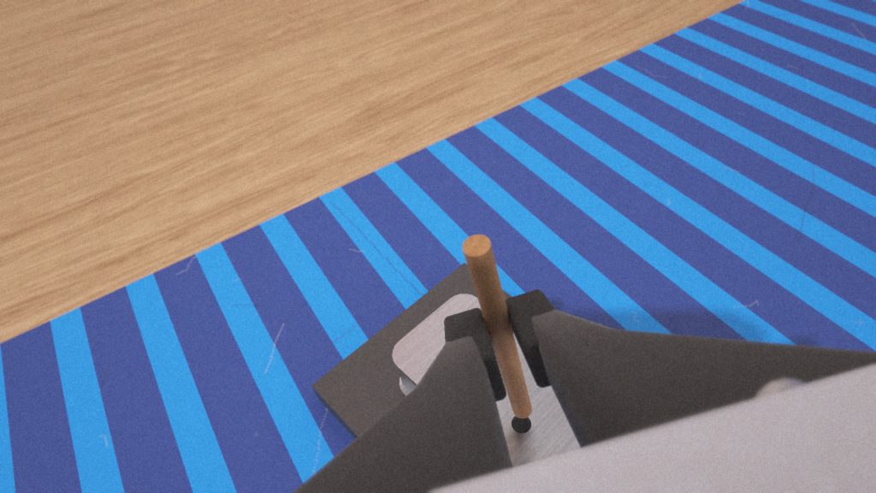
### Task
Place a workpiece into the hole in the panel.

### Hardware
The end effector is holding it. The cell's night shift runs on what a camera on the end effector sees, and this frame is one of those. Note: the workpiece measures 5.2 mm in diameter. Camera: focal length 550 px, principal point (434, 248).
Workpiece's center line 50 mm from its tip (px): (493, 307)
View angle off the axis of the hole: 24.8 degrees
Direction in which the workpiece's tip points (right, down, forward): [0.24, 0.64, 0.73]
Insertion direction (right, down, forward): [0.08, 0.67, 0.74]
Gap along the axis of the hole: 6.8 mm
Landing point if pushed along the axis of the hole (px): (521, 420)
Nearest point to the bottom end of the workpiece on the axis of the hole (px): (522, 412)
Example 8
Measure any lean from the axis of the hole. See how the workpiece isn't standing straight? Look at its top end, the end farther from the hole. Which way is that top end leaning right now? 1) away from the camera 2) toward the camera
2
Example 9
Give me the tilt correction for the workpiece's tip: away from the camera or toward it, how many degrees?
Toward the camera, 3.0°
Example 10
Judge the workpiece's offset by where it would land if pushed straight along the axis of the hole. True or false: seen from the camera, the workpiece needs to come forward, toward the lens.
True
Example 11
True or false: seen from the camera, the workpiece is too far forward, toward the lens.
False
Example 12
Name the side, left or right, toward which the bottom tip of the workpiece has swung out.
right
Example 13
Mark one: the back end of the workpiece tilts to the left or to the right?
left
